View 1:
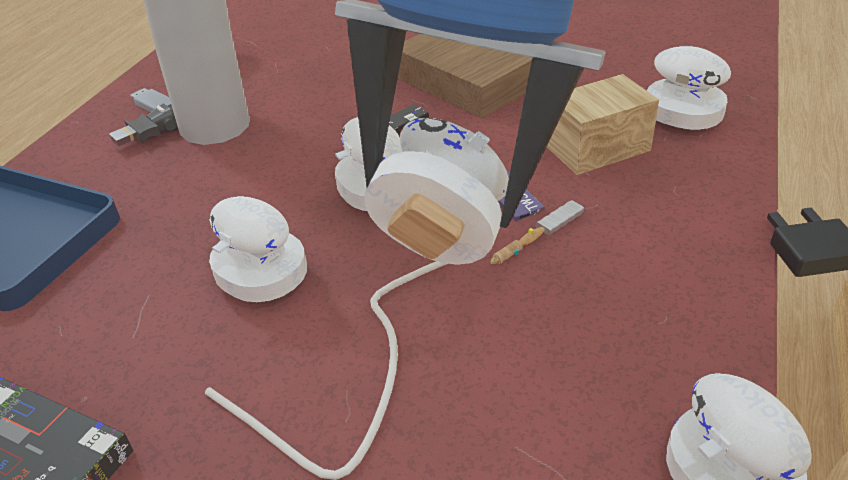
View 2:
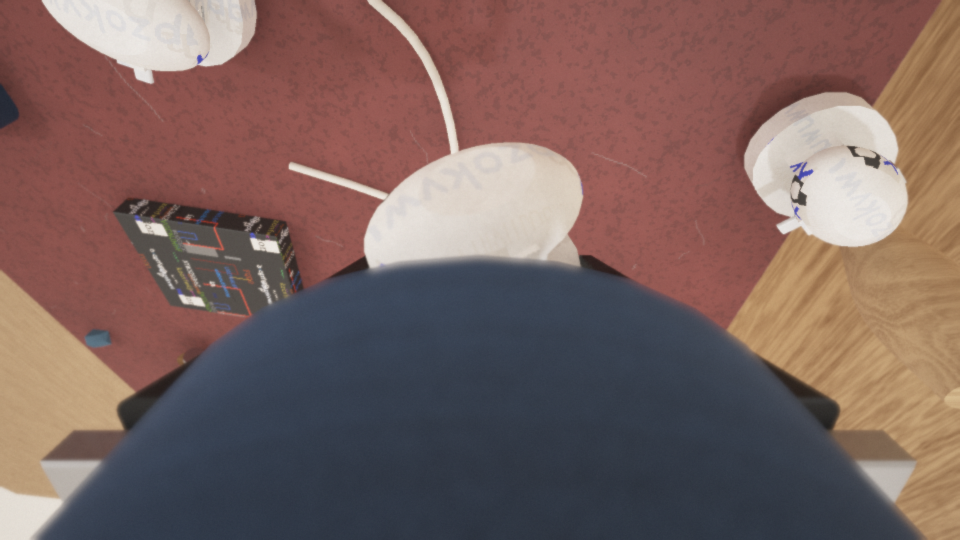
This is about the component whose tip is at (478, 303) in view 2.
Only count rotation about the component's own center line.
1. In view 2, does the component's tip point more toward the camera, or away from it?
Away

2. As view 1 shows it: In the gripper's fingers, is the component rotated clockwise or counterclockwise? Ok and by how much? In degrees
31° clockwise
